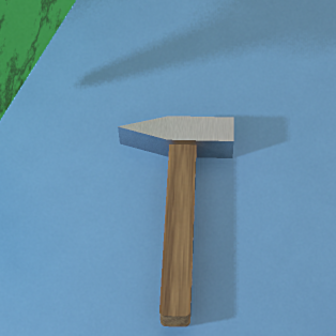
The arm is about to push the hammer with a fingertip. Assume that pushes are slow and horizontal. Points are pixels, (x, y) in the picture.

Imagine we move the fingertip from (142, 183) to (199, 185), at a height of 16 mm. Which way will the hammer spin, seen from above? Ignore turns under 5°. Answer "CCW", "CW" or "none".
CCW
